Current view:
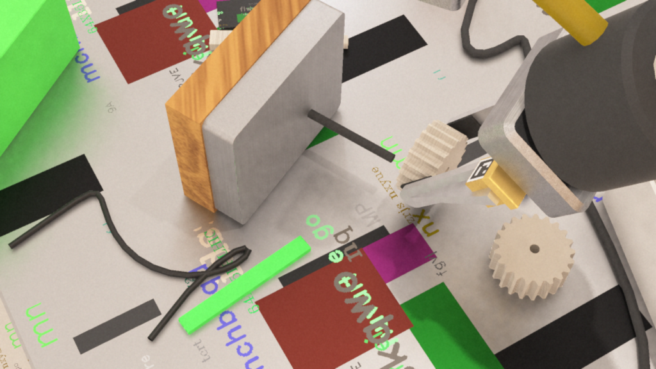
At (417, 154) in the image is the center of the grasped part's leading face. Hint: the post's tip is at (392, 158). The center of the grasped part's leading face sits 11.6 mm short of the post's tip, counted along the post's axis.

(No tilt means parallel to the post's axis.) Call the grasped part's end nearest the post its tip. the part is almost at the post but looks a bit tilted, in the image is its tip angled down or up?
its tip is angled up.
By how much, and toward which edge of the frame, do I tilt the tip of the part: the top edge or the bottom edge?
2° toward the bottom edge
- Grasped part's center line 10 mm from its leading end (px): (432, 163)
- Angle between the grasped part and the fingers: 55 degrees
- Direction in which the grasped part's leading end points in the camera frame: [-0.81, -0.50, 0.29]
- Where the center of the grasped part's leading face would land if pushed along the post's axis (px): (400, 144)
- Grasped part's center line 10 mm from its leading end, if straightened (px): (432, 162)
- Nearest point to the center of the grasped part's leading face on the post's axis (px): (410, 168)
